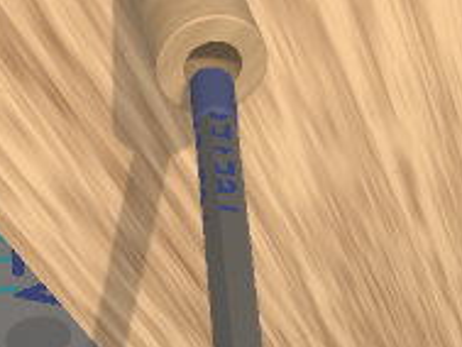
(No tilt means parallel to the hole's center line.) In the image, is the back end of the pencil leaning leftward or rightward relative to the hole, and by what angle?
Leftward, 10°
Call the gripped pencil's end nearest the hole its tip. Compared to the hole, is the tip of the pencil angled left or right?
Right.
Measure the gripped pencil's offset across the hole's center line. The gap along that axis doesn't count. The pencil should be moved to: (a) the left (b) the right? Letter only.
b
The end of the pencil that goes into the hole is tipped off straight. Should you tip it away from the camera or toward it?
toward
